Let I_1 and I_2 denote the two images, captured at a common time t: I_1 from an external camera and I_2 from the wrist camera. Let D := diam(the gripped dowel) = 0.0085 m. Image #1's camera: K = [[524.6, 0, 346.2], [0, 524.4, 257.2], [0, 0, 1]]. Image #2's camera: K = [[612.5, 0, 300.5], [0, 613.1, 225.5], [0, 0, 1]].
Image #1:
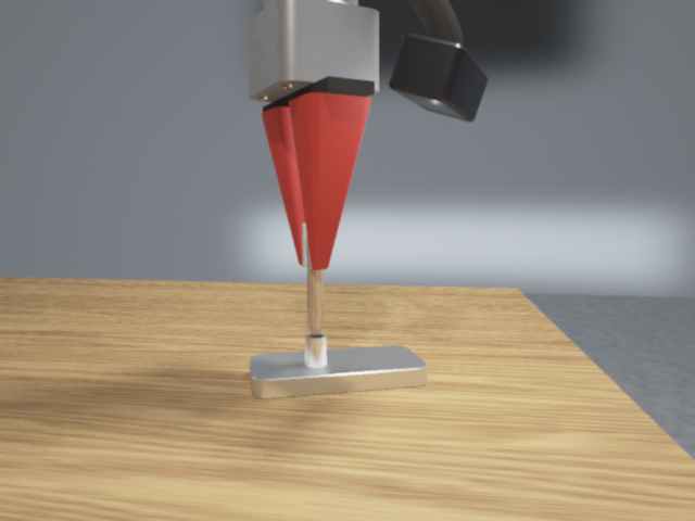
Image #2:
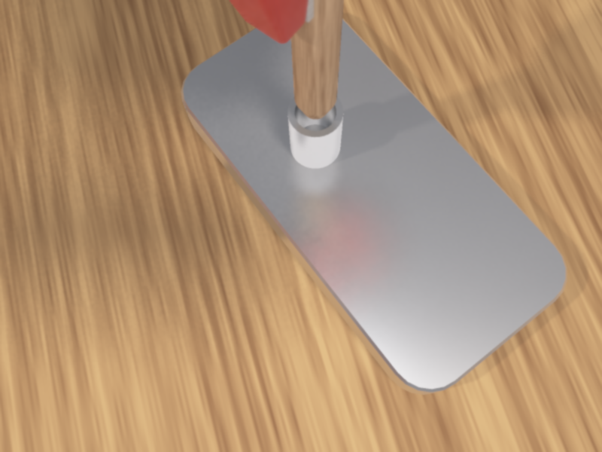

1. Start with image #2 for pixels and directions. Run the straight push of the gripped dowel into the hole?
Yes. It's lined up and straight, so guide it straight in.
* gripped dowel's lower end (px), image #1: (315, 333)
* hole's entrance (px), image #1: (315, 336)
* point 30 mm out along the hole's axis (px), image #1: (315, 281)
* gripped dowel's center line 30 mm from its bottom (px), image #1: (315, 278)
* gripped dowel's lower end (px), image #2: (315, 108)
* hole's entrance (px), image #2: (315, 112)
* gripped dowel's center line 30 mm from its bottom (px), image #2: (316, 14)
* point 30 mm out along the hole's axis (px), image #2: (315, 20)
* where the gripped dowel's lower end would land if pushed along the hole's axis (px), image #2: (315, 112)
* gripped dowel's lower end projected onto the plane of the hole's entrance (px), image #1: (315, 336)
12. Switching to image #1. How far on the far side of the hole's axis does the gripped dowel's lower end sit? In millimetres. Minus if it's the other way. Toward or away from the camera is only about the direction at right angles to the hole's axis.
0.0
